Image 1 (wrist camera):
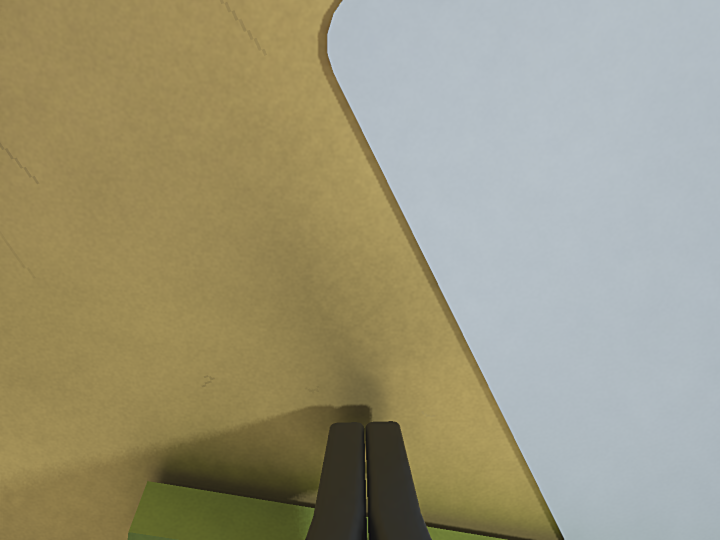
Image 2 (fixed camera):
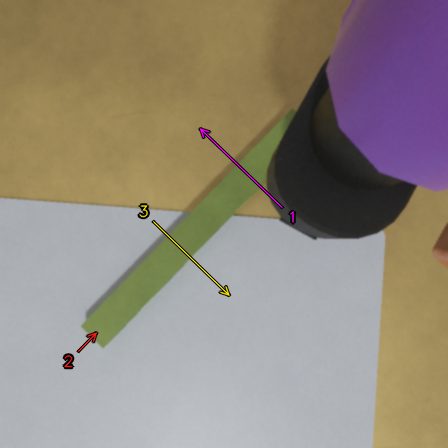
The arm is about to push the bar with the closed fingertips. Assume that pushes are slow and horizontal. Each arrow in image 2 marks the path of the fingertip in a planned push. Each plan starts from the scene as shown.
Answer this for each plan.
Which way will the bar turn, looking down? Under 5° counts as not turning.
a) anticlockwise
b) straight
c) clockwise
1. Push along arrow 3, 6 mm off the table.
a
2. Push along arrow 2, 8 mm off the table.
b
